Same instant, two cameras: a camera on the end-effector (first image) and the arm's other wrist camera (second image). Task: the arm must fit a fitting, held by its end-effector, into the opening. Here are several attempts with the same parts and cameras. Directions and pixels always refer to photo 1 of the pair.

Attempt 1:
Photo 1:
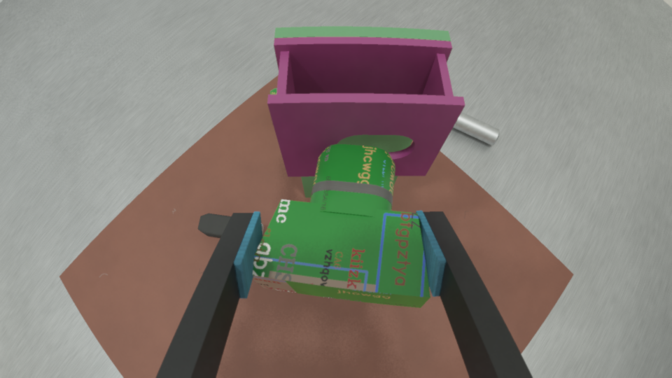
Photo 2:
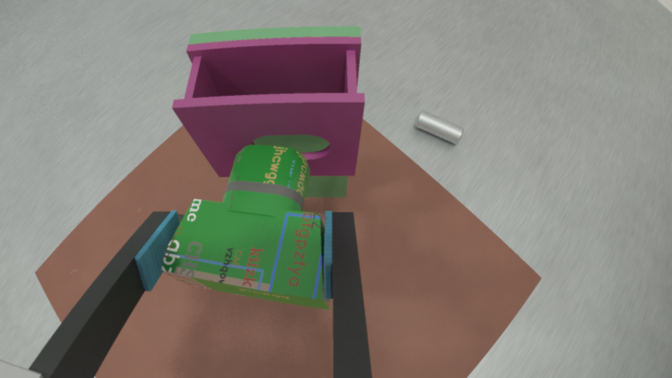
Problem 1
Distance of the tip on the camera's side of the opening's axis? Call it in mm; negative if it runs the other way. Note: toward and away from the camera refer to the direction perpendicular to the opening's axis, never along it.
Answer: -3
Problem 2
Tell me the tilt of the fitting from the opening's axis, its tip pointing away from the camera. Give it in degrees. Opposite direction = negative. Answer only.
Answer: 6
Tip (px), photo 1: (357, 157)
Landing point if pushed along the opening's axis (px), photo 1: (357, 152)

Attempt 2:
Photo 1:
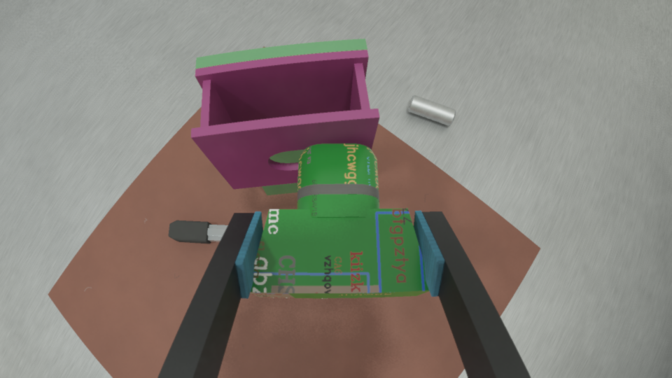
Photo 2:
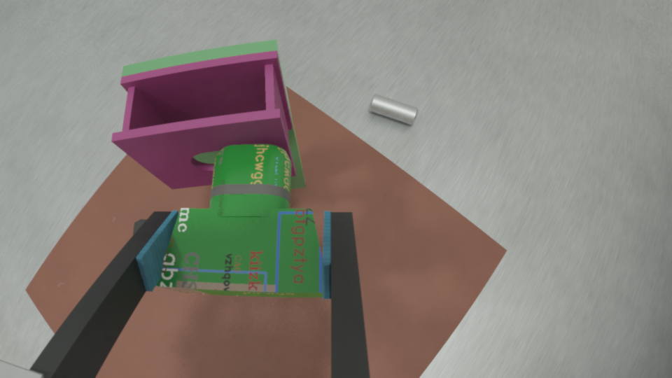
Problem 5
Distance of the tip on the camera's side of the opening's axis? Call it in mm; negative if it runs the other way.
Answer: 6
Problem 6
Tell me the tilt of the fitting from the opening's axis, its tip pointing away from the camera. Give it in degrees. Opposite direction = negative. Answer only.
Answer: 4
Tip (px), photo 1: (337, 154)
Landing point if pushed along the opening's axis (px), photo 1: (337, 150)

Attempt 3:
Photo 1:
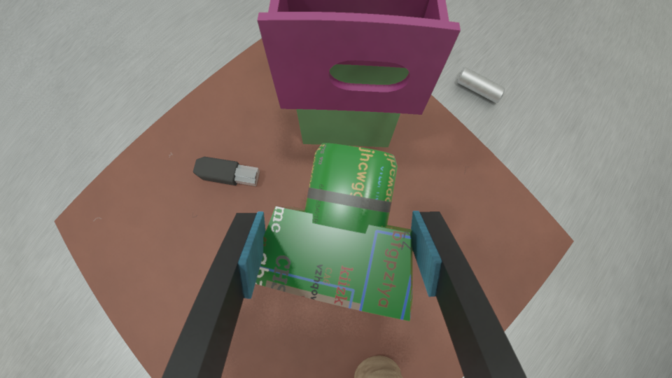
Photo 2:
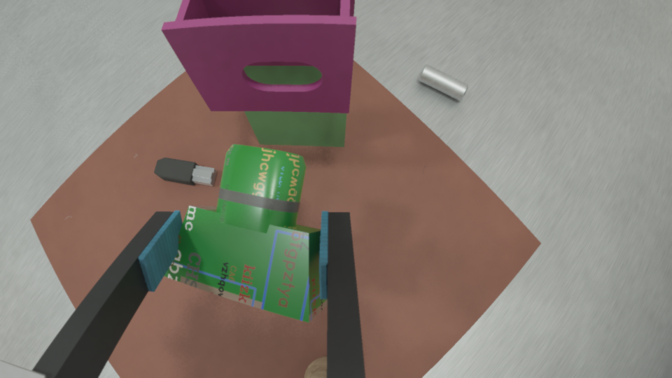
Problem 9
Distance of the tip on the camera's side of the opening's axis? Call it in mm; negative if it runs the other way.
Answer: -5
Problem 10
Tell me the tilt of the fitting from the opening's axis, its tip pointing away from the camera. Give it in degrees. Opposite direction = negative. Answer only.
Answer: -15
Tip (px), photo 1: (358, 150)
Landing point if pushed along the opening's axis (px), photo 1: (359, 84)

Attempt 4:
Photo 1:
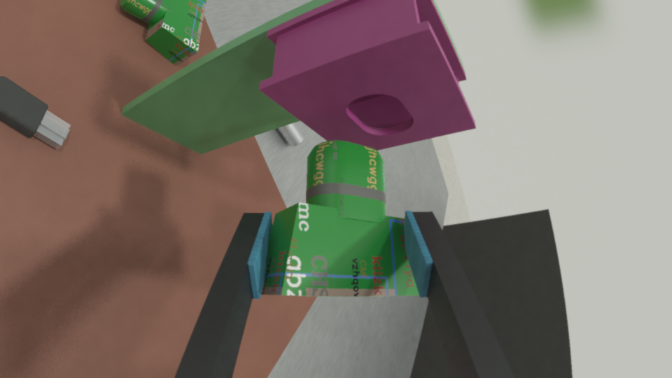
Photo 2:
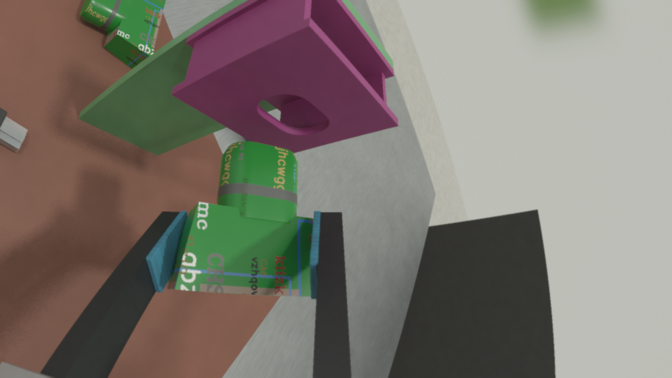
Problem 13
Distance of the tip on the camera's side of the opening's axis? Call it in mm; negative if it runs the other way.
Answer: -6
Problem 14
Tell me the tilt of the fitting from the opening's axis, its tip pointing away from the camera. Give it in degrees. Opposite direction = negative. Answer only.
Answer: -3
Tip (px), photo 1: (346, 152)
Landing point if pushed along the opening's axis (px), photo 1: (345, 125)

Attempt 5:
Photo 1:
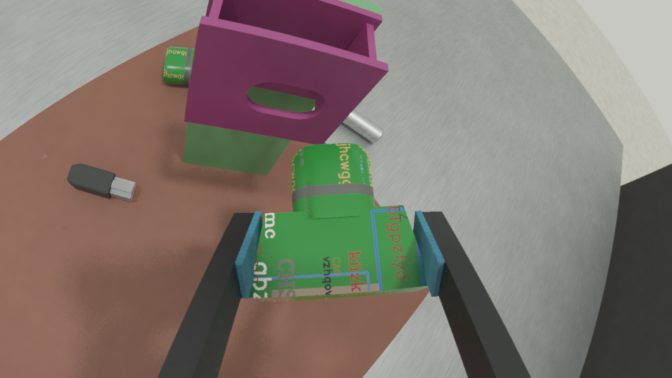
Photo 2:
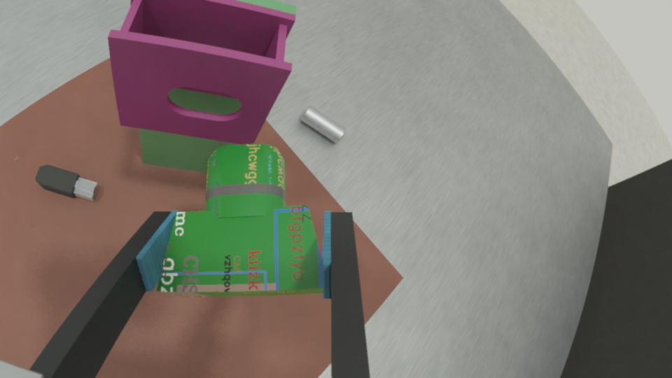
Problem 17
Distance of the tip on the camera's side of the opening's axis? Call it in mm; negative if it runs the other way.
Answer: -10
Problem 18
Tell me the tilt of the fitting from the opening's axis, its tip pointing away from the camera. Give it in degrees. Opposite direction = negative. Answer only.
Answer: -1
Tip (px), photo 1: (330, 154)
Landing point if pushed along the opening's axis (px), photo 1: (329, 117)
